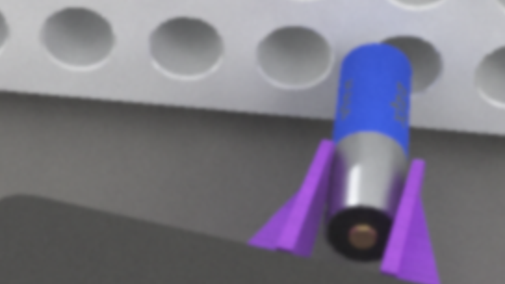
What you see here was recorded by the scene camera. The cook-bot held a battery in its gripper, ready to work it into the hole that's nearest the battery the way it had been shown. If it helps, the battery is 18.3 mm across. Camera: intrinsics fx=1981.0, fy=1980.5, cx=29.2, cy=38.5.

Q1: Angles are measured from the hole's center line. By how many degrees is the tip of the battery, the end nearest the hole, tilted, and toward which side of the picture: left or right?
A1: 4° to the right
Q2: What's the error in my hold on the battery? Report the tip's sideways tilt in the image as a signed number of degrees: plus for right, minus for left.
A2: 4°
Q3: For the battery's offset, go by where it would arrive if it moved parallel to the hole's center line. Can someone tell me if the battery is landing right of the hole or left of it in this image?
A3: It's landing left of it.
